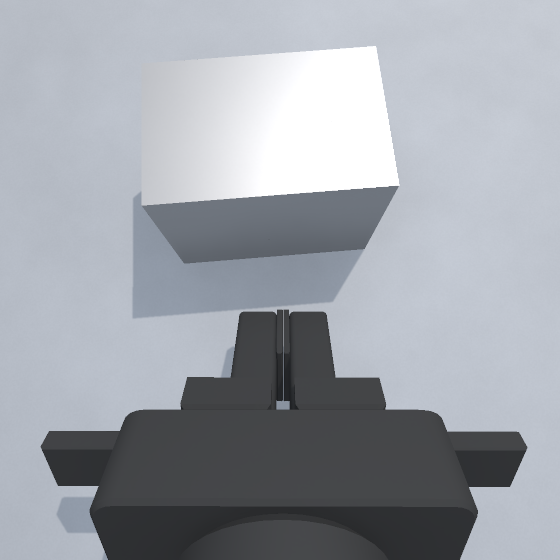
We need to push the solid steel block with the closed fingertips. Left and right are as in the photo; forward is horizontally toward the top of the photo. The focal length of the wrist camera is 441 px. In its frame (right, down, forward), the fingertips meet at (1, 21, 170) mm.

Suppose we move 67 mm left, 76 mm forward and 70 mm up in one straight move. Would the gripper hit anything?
Yes
